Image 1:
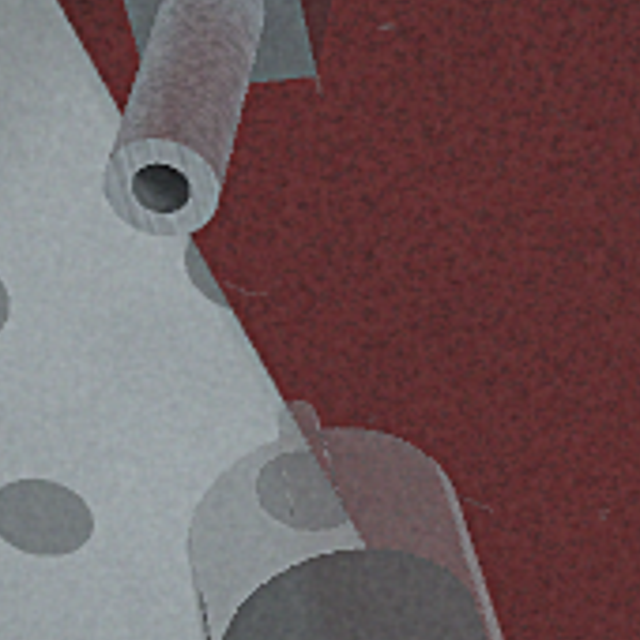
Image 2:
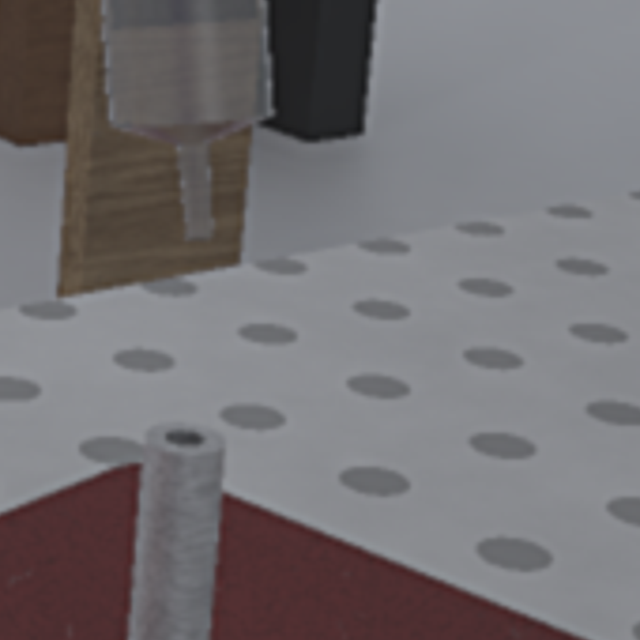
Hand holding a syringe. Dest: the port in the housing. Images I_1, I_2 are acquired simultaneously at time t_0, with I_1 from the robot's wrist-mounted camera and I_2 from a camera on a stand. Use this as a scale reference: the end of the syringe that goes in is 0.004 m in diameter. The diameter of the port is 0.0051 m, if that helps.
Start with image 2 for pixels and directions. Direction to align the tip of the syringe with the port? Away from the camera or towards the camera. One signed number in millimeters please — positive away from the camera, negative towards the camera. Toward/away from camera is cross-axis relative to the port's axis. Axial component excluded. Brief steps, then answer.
Image 2: tip at [199, 237], port at [185, 438]
Image 1: tip at [295, 416], port at [161, 188]
Let g be the gap along the axis, d the offset away from image 2's camera, and s the offset to the right in image 2
s ≈ -0.2 mm
In image 2 it looks 25.2 mm out along the axis: 0.92 g + 0.39 d = 25.2
In image 1 it looks 15.3 mm across the axis (right is positive): 0.98 d - 0.22 s = 15.3
Solving: g = 20.8 mm, d = 15.6 mm
So: -15.6
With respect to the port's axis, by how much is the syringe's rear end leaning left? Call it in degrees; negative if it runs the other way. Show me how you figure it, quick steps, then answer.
Tip at [199, 237]
20 mm back along its center line: [188, 80]
If it were straight, that would be at [212, 84]
The difference has a component of 24.2 px left
At about 7.98 px/mm, that's 24.2 / 7.98 = 3.0 mm
Its rear end leans asin(3.0 / 20) = 9° that way, so its tip points right
So: 9
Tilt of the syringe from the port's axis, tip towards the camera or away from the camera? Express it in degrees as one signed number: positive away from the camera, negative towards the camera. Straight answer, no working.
-12
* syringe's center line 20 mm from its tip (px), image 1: [335, 581]
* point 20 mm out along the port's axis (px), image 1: [120, 327]
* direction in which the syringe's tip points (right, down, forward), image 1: [-0.20, -0.60, 0.78]
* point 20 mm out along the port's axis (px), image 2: [198, 283]
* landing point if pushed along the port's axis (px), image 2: [187, 391]
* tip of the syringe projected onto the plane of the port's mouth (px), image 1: [321, 267]
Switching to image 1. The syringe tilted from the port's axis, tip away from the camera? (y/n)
yes
